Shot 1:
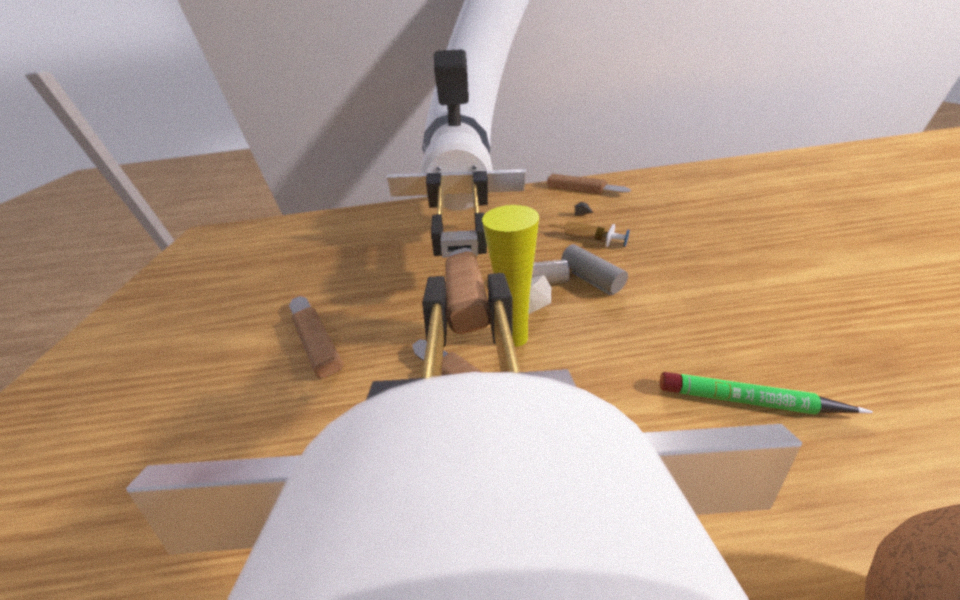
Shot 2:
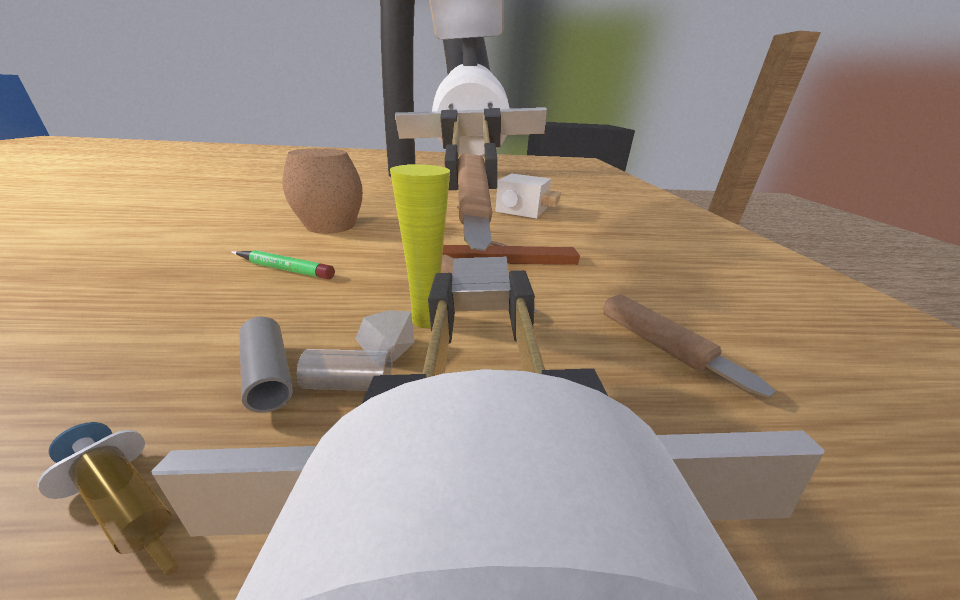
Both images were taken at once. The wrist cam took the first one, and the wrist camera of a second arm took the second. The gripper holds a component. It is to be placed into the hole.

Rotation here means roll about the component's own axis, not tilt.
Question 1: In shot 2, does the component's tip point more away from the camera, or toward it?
Toward

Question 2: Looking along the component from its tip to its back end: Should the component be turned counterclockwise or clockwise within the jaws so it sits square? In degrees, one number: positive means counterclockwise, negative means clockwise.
+13

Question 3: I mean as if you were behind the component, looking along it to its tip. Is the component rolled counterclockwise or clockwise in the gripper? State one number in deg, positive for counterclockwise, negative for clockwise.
+13

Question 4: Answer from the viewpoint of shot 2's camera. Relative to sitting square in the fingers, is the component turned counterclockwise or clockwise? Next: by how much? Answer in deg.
13° clockwise

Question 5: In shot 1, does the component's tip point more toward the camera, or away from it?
Away
